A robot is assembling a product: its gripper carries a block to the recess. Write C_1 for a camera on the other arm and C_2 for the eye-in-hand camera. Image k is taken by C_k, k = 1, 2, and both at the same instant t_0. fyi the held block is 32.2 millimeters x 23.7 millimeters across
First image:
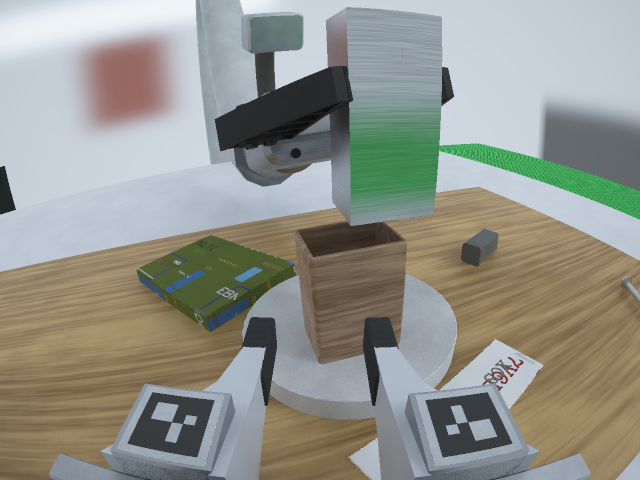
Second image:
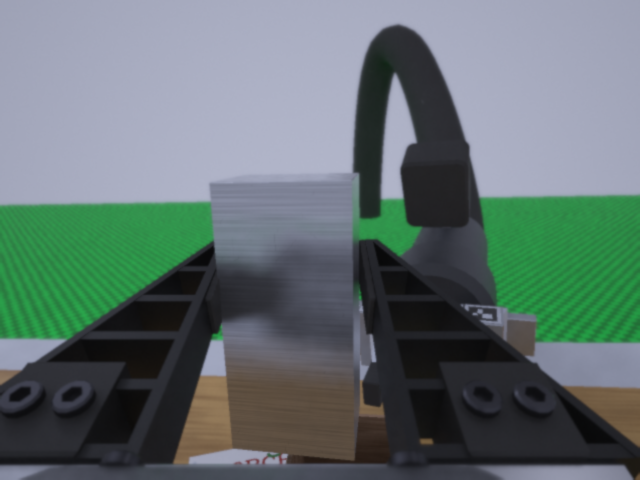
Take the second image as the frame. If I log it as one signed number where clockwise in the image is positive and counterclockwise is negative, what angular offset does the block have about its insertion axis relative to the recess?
2.4°
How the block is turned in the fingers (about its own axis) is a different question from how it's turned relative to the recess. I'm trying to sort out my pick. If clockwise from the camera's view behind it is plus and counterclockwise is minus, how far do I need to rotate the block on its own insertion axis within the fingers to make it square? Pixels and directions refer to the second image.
-9.0°
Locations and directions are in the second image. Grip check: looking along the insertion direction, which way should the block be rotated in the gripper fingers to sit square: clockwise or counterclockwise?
Counterclockwise
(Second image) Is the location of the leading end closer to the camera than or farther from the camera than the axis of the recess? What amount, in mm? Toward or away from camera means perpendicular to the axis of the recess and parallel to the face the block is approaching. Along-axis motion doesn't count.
0.1 mm farther
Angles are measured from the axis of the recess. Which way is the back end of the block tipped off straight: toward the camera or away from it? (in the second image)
The back end is tipped away from the camera.
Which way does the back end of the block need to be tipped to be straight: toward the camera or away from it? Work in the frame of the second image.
The back end needs to be tipped toward the camera.
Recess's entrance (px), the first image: (348, 235)
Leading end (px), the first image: (381, 208)
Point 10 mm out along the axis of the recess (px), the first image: (347, 209)
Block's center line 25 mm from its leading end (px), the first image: (382, 143)
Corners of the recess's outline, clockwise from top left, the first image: (297, 230), (375, 217), (403, 240), (313, 257)
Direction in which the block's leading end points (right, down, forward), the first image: [0.04, 0.89, 0.46]
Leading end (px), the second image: (301, 424)
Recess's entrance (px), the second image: (351, 445)
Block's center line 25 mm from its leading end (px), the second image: (297, 344)
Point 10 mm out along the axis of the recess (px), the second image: (351, 417)
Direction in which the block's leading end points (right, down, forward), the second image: [0.03, 0.97, 0.22]
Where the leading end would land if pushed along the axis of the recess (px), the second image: (302, 446)
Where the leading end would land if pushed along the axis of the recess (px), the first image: (381, 227)
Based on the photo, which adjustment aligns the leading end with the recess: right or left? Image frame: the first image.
Left
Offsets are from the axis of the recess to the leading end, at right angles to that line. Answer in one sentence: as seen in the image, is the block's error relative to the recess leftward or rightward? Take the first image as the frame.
Its error is rightward.
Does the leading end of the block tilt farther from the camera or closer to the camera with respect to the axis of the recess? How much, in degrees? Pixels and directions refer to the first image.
3.3° farther
